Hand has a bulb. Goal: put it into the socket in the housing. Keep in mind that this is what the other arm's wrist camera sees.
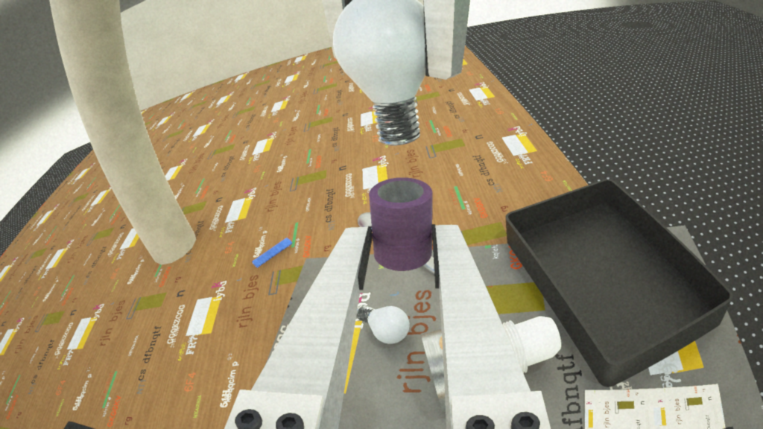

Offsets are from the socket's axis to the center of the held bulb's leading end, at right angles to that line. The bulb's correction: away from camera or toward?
Toward the camera.
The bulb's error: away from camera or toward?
Away from the camera.
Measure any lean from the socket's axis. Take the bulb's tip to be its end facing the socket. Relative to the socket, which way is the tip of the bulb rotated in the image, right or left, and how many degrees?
Right, 5 degrees
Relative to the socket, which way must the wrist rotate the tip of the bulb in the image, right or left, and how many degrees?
Left, 5 degrees
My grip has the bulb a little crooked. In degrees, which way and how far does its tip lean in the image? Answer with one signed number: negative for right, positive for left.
-5°
